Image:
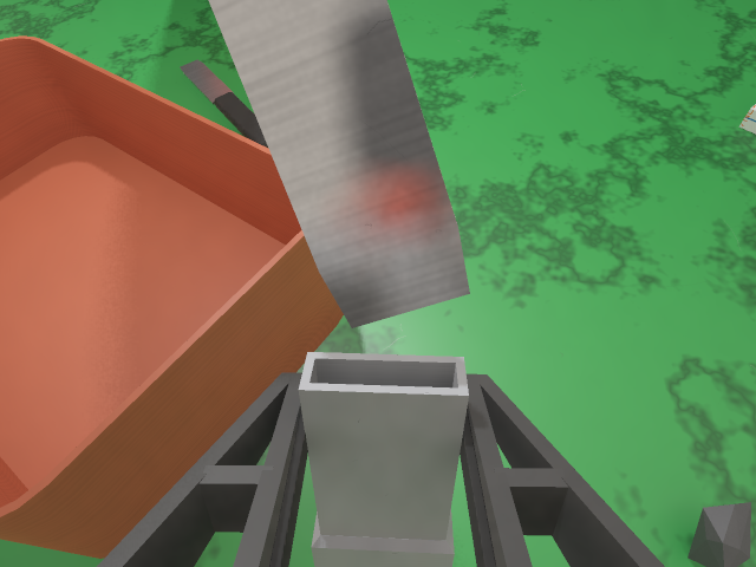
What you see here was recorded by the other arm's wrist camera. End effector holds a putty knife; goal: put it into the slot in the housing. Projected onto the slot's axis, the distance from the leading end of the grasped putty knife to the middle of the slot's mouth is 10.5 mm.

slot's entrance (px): (384, 372)
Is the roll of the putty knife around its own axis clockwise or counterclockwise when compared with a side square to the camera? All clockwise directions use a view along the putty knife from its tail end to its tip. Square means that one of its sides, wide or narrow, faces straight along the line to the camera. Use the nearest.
clockwise
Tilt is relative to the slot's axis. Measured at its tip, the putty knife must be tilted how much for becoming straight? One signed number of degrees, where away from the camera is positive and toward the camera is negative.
+19°
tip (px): (409, 310)
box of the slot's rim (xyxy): [309, 358, 458, 388]
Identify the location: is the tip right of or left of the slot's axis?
right
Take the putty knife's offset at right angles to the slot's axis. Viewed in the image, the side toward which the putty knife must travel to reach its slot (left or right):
Left
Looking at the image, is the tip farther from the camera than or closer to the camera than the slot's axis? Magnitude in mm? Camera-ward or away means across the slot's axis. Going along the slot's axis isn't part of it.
0.3 mm farther
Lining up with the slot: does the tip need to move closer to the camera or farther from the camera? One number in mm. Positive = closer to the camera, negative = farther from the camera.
0.3
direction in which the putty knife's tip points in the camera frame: [0.33, 0.90, 0.27]
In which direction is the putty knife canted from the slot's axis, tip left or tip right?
right
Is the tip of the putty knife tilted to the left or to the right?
The tip is tilted to the right.
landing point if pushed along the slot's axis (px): (407, 371)
